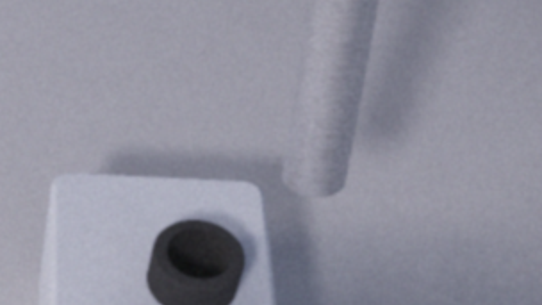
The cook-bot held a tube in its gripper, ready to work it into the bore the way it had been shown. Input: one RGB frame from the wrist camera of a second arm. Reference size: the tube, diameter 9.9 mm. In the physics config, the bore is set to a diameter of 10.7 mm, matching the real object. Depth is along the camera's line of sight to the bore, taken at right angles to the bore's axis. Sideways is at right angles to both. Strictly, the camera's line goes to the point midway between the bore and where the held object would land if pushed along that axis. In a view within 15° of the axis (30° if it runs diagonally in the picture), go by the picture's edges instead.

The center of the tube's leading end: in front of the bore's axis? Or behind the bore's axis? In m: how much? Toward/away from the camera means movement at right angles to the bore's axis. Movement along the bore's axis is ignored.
behind, 0.0102 m
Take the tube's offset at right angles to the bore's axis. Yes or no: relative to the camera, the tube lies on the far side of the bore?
Yes
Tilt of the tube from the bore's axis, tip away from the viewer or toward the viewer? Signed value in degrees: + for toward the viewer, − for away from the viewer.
10
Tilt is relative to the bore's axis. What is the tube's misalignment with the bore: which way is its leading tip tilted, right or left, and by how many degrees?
Right, 7 degrees
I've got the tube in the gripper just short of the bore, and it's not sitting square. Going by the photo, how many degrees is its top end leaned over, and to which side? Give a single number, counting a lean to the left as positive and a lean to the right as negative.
7°
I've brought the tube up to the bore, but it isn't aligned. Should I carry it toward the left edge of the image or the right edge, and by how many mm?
The left edge, 14.1 mm
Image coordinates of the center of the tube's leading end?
[313, 178]
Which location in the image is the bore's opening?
[199, 253]
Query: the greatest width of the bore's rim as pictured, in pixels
65 px
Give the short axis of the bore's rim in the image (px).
49 px
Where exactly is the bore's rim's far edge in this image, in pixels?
[206, 230]
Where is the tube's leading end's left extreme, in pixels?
[282, 172]
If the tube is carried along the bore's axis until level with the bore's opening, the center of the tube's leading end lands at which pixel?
[295, 231]
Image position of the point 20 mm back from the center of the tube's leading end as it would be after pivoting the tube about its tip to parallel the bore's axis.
[343, 91]
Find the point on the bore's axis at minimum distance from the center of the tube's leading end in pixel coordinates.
[212, 200]
